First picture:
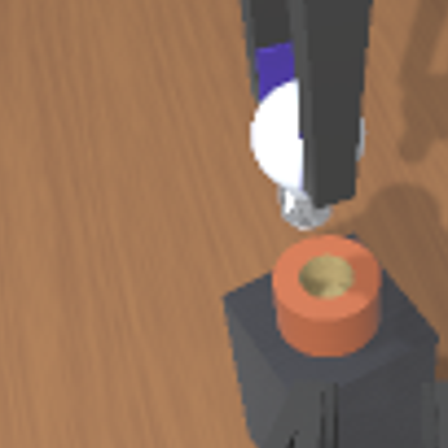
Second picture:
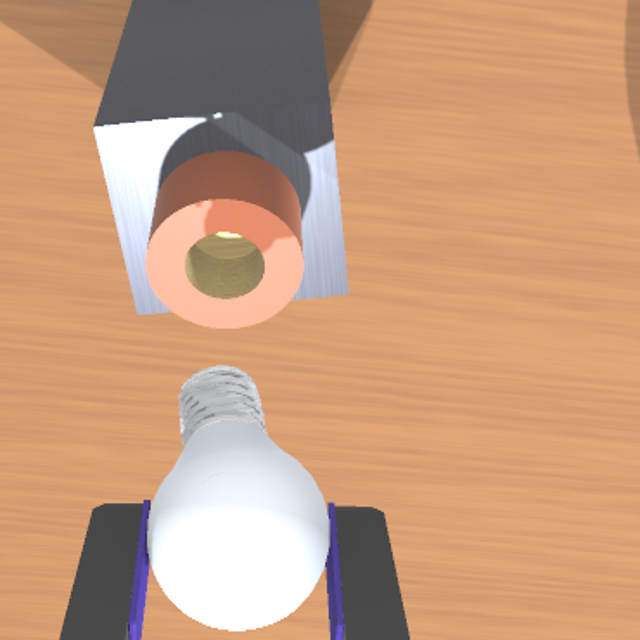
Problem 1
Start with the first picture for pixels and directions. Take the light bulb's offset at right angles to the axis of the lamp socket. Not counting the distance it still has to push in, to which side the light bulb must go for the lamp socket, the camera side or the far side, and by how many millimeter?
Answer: To the far side, 1.4 mm.
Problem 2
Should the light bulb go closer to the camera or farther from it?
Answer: Farther
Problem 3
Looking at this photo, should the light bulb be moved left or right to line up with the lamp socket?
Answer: It should be moved right.
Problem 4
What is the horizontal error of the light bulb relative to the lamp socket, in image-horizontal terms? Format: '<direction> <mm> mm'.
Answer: left 3.8 mm
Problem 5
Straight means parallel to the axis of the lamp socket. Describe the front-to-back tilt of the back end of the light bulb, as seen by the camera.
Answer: Leaning toward the camera
